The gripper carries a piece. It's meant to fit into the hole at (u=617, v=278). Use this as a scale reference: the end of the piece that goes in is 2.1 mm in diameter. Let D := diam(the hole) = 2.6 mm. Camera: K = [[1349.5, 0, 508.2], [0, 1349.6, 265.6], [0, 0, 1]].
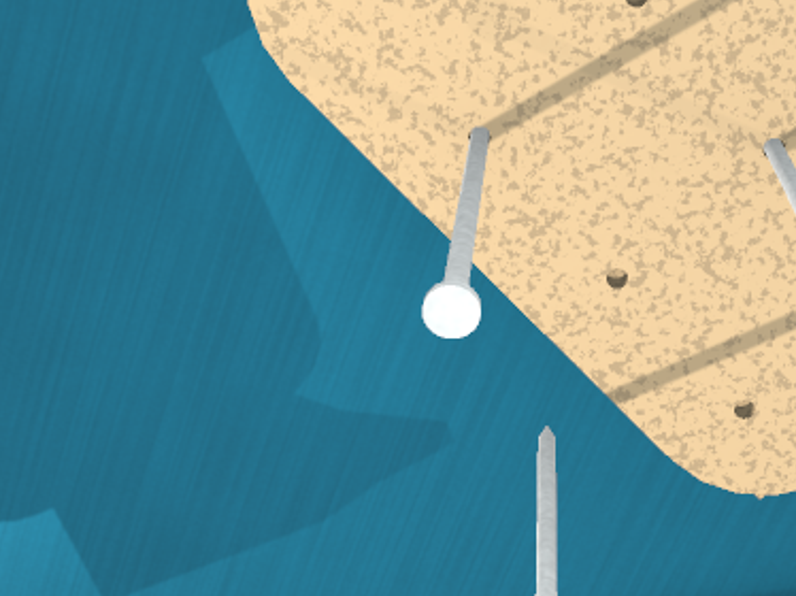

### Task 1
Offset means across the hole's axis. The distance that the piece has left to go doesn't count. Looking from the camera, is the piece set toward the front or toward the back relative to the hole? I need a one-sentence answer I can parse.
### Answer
It is set toward the back.

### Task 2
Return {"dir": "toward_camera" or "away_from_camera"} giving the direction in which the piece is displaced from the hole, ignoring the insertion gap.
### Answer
{"dir": "away_from_camera"}

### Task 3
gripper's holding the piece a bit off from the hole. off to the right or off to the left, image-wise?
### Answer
to the left

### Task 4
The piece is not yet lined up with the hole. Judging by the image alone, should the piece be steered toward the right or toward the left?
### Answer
Toward the right
